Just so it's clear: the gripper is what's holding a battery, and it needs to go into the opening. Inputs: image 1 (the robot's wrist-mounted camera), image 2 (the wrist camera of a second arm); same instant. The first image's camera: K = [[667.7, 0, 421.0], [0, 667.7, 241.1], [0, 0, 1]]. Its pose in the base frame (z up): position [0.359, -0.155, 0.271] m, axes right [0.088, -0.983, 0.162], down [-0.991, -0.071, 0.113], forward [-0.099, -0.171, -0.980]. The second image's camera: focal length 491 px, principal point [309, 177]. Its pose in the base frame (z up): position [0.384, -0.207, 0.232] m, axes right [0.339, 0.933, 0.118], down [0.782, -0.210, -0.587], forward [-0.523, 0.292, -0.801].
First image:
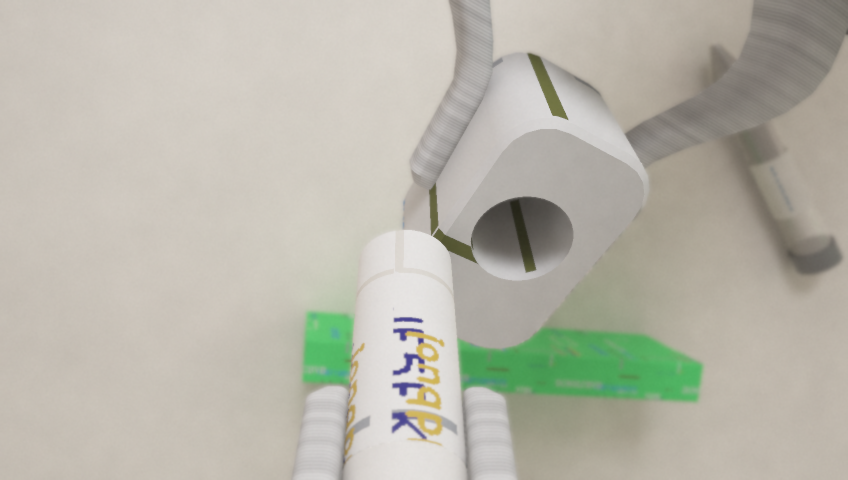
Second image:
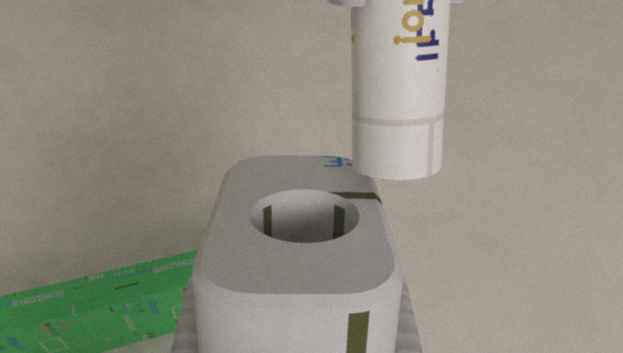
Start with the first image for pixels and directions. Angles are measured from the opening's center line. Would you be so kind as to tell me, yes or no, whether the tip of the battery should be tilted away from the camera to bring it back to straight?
Yes
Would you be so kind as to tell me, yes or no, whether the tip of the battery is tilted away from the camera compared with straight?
No
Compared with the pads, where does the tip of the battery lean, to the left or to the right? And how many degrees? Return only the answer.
left, 1°
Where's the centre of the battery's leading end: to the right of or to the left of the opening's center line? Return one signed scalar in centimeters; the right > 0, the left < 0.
-1.85
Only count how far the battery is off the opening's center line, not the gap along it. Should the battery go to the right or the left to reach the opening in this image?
The right
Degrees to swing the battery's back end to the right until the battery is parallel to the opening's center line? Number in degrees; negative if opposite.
0
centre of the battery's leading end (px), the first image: [404, 263]
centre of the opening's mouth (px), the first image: [521, 240]
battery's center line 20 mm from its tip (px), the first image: [404, 366]
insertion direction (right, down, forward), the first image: [-0.01, -0.58, 0.82]
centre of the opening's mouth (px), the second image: [304, 213]
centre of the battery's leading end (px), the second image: [395, 167]
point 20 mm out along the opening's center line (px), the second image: [306, 76]
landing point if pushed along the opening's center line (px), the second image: [394, 183]
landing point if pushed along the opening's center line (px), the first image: [405, 252]
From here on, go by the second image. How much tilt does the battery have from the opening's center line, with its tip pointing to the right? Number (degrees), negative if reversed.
4
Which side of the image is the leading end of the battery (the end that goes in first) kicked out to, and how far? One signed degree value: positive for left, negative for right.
-4°
